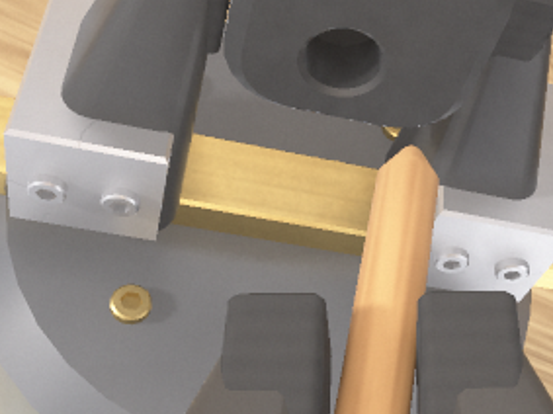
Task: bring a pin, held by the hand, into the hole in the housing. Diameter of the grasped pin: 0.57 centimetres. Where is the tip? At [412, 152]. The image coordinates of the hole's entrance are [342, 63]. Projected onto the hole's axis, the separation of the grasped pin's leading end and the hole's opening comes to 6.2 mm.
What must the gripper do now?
Tilt the pin's tail end 8° to the right and 2° nearer to the camera, pivoting on its tip. Move the pin 6.4 mm to the left and 5.6 mm nearer to the camera. Then guide it straight in.
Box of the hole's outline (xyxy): [303, 32, 382, 92]
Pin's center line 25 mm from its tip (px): [375, 394]
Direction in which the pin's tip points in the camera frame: [0.14, -0.78, 0.61]
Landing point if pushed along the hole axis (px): [410, 106]
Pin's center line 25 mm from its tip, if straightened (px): [421, 391]
